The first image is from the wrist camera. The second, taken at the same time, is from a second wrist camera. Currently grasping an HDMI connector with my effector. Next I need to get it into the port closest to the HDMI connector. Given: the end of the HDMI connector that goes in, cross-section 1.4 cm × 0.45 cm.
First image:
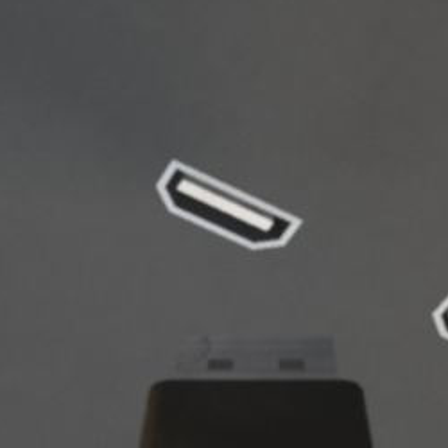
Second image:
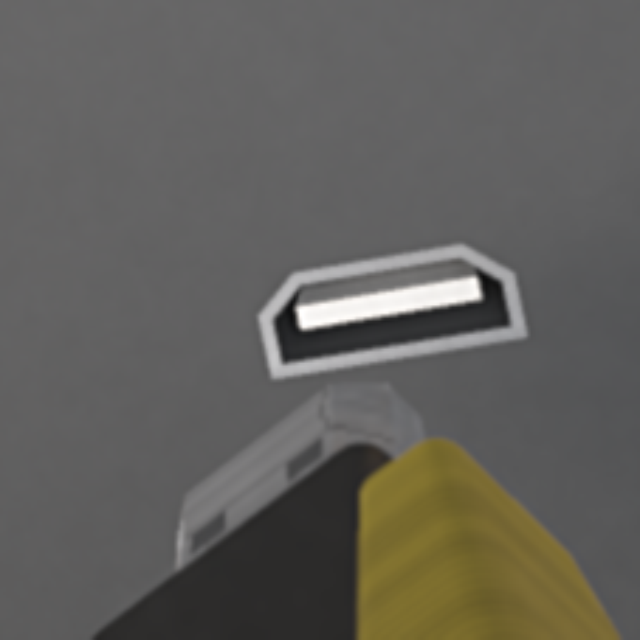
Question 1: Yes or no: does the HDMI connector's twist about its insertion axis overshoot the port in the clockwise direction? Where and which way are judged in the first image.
No
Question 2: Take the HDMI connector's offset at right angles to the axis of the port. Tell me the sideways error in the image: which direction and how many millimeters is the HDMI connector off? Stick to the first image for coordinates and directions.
Right, 4 mm
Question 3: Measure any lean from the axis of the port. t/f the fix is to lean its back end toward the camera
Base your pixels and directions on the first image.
false
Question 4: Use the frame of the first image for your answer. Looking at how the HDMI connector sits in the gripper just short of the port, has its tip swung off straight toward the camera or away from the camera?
Its tip has swung 12° away from the camera.
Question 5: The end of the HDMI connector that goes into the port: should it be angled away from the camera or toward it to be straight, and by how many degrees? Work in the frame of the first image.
Toward the camera, 12°
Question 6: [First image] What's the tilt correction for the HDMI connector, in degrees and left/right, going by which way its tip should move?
2° right
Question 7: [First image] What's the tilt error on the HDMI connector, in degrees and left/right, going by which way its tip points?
2° left
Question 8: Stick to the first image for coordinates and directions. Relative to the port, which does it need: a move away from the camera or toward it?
toward
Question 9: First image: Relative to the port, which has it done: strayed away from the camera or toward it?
away
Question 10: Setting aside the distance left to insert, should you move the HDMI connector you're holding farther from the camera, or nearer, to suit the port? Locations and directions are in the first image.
Nearer
